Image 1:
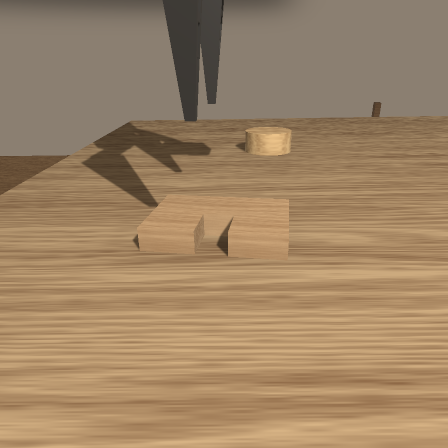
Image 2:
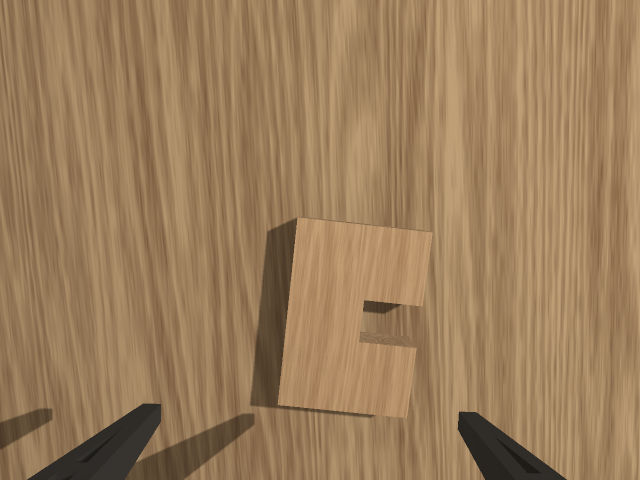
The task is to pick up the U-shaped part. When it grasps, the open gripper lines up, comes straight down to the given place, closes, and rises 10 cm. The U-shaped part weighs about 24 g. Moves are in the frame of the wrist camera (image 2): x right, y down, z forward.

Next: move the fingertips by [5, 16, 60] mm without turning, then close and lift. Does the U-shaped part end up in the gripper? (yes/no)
yes

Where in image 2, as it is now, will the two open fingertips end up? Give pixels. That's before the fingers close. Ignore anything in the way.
[236, 384] and [414, 389]

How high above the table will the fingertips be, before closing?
4 mm
